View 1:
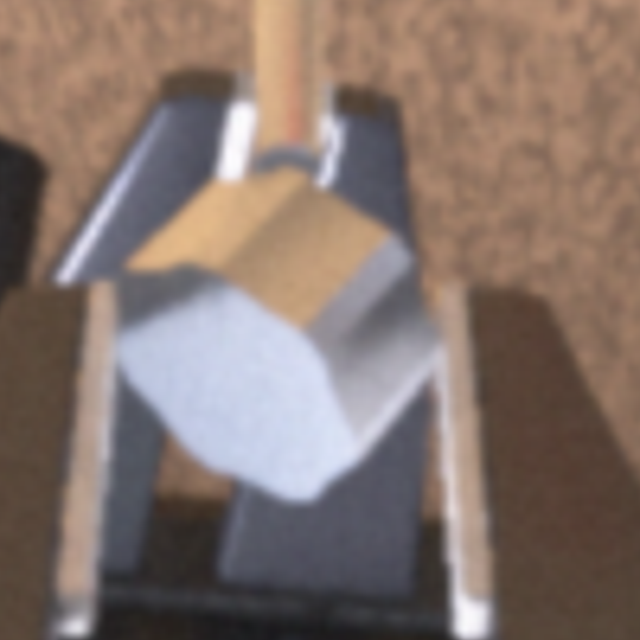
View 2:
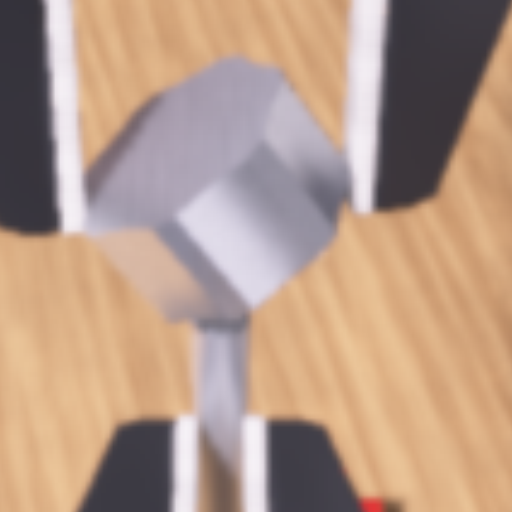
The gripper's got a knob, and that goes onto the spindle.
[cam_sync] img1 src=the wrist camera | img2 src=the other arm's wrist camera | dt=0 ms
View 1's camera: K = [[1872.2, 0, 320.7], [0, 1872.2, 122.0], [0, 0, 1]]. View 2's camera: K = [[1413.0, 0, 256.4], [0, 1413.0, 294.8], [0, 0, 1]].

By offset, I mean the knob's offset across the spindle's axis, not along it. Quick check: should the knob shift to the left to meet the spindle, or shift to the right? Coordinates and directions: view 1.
It should shift to the left.
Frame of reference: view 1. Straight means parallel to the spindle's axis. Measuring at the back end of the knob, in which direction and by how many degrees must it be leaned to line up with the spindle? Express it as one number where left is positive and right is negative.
-34°
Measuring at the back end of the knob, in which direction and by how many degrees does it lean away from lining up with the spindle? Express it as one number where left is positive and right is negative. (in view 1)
+34°
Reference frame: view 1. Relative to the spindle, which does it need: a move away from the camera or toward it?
toward
